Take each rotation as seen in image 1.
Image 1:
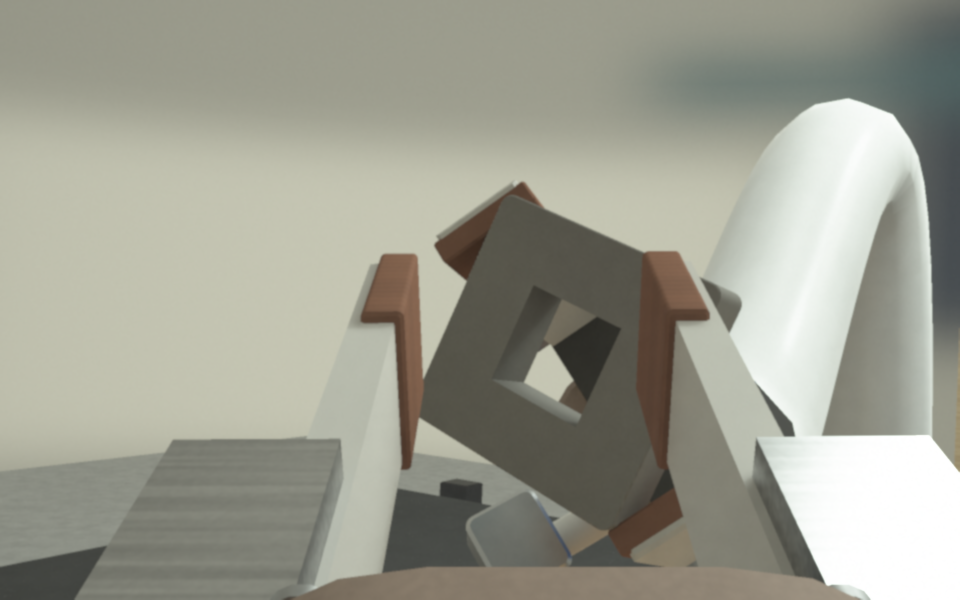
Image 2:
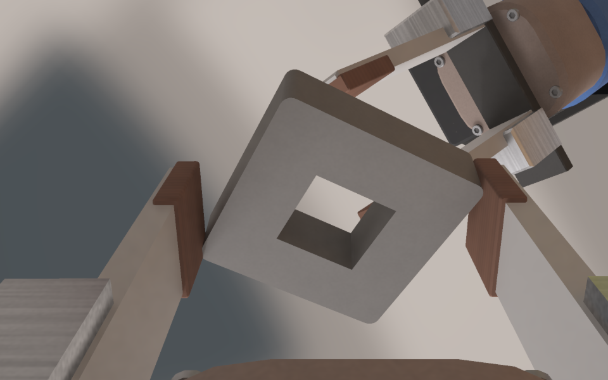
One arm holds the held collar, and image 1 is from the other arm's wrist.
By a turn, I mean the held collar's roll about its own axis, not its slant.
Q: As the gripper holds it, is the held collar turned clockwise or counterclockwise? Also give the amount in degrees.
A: Counterclockwise, 28°
